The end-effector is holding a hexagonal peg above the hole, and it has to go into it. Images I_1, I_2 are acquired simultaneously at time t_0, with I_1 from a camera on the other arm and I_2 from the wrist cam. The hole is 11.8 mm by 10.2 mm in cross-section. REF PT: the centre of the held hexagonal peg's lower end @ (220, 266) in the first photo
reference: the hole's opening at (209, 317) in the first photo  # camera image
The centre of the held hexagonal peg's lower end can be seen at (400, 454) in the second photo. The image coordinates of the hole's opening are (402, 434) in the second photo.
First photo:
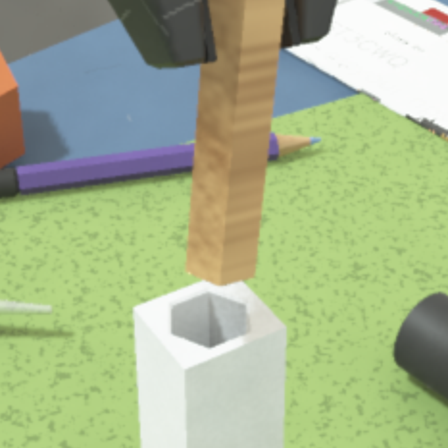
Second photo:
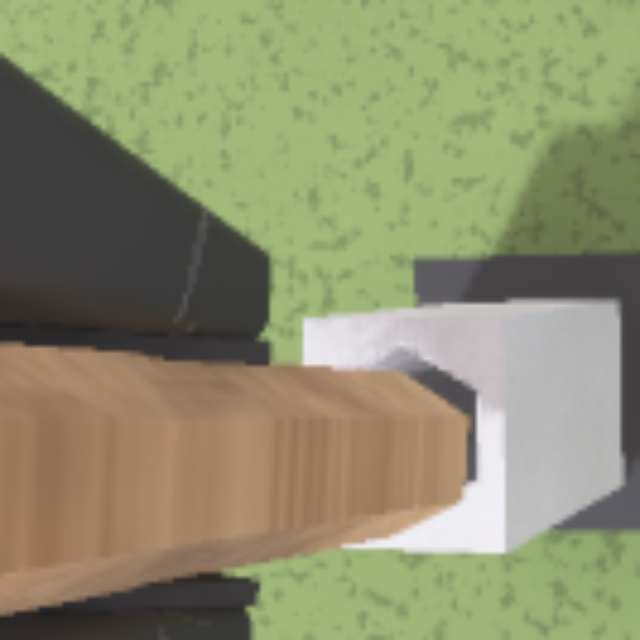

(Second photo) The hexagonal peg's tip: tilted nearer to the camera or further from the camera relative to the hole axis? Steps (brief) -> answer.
If it were straight, the hexagonal peg would be seen about 19° from end-on
It's seen about 17° from end-on
Its rear end leans 19 - 17 = 2° nearer to the camera, so its tip points further from the camera
So: Further

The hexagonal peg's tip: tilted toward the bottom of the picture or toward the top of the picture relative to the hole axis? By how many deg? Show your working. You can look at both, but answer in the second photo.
Tip at (400, 454)
30 mm back along its center line: (213, 466)
If it were straight, that would be at (204, 519)
The difference has a component of 47.4 px toward the top of the picture
At about 21.2 px/mm, that's 47.4 / 21.2 = 2.2 mm
Its rear end leans asin(2.2 / 30) = 4° that way, so its tip points toward the bottom of the picture
So: Down, 4°

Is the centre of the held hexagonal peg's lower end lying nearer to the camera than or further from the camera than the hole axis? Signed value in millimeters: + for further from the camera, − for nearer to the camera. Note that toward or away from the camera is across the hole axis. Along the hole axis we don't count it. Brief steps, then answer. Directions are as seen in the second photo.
The second photo: tip at (400, 454), hole at (402, 434)
The first photo: tip at (220, 266), hole at (209, 317)
Let g be the gap along the axis, d the offset away from the second photo's camera, and s the offset downward in the second photo
s ≈ 1.2 mm
In the second photo it looks 0.5 mm out along the axis: 0.32 g + 0.95 d - 0.01 s = 0.5
In the first photo it looks 6.3 mm out along the axis: 0.76 g + 0.44 d - 0.48 s = 6.3
Solving: g = 10.9 mm, d = -3.1 mm
So: -3.1
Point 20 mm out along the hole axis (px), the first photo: (207, 195)
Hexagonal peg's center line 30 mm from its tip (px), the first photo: (239, 57)
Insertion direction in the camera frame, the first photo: [0.02, 0.85, 0.52]
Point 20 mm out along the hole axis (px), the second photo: (296, 466)
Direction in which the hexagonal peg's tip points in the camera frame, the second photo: [0.37, 0.03, 0.93]
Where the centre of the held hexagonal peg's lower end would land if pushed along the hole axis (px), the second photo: (450, 437)
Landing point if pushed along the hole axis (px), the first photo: (220, 332)

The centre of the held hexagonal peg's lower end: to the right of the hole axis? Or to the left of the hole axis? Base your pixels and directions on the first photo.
Right
